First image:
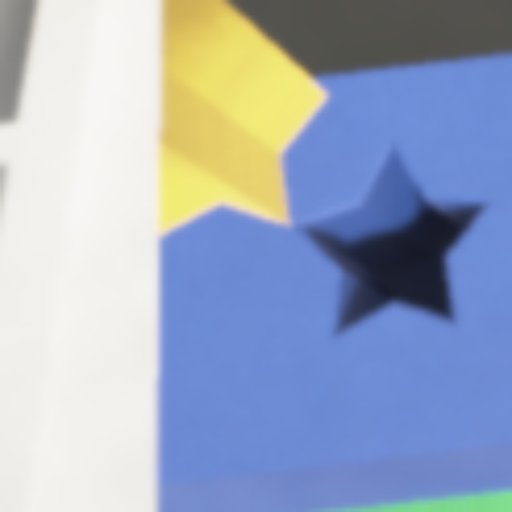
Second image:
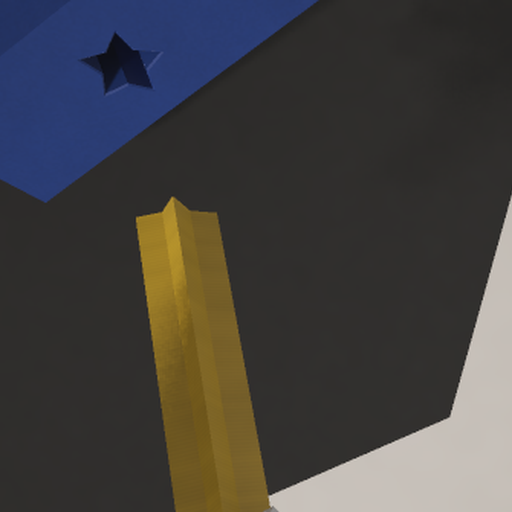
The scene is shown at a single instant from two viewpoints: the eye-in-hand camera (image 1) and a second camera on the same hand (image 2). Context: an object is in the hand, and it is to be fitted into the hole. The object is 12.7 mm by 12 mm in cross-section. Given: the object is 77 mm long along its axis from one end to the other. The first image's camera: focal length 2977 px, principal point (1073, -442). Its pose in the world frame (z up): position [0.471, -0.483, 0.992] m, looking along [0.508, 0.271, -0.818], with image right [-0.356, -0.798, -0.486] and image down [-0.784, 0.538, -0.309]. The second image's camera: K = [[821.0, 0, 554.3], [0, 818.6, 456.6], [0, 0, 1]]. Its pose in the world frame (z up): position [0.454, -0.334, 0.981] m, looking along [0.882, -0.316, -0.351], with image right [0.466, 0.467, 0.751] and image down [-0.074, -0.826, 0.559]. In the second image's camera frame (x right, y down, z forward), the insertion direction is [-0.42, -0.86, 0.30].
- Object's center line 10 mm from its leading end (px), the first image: (183, 114)
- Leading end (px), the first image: (219, 139)
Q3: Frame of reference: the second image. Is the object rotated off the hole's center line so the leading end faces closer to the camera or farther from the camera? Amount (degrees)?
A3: Farther, 1°
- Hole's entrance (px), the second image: (123, 67)
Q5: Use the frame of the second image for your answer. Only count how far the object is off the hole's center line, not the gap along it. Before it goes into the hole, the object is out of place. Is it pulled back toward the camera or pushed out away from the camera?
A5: Pulled back
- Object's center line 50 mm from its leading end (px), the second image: (220, 485)
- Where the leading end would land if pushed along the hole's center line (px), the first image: (393, 258)
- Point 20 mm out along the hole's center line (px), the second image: (153, 146)
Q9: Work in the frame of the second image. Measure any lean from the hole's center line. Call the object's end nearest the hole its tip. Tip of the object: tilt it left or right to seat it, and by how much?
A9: Left by 9°
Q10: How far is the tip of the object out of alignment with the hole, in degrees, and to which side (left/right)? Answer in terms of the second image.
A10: 9 degrees, right
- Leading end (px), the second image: (178, 223)
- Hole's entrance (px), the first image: (392, 244)
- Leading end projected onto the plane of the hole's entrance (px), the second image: (119, 64)
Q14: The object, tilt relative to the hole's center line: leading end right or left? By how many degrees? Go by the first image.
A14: Left, 7°
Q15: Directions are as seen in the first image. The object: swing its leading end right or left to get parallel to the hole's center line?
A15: Right
